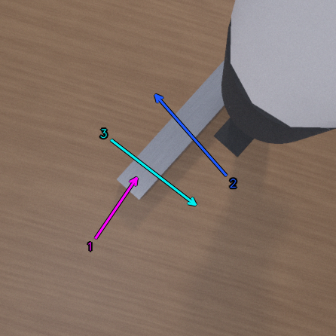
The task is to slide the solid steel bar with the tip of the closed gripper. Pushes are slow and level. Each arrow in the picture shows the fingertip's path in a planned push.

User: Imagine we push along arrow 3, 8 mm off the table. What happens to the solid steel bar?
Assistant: It slides, and turns counterclockwise by about 45° (seen from above).

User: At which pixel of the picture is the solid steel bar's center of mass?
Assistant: [186, 125]

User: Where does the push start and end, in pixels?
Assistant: From [111, 140] to [195, 204]
